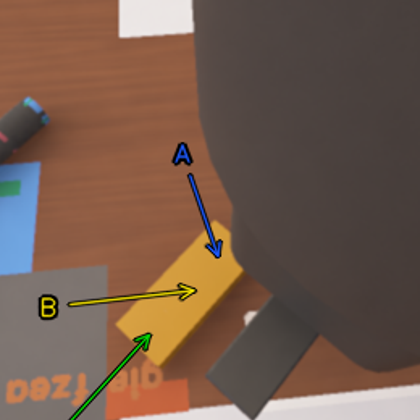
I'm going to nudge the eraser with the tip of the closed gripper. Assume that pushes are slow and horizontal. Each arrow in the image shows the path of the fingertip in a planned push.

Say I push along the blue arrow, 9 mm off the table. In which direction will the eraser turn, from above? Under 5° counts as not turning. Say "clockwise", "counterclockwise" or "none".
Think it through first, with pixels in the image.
The push goes from (190, 175) to (217, 255).
In the image, it goes mostly down.
The center of mass is at (189, 292).
The push's line passes right of the center of mass.
Pushing down, right of the center of mass, turns it clockwise.
Answer: clockwise
